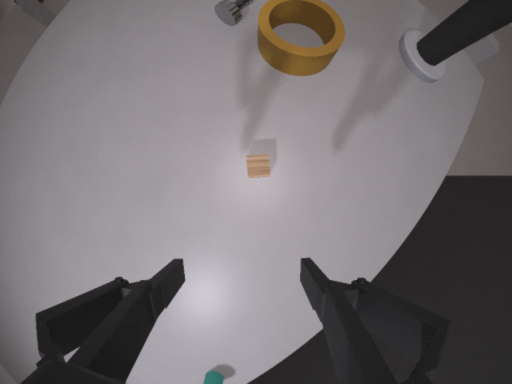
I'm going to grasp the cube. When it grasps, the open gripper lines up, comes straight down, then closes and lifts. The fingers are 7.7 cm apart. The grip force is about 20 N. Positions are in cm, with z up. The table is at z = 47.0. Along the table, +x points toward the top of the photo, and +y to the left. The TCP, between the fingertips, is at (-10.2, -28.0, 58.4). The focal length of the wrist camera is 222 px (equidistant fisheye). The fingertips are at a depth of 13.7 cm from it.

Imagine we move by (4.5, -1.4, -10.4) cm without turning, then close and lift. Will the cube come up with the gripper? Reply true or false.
false
